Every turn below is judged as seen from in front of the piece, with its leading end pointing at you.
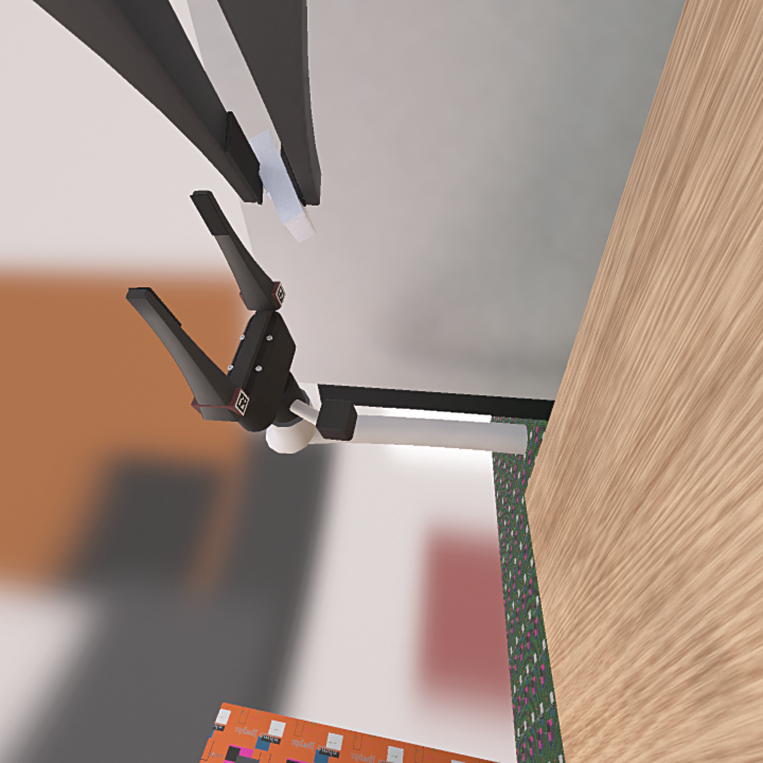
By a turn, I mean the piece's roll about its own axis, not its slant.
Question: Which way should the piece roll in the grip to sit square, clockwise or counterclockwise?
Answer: Counterclockwise
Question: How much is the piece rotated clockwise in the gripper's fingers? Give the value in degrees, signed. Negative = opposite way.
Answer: 26
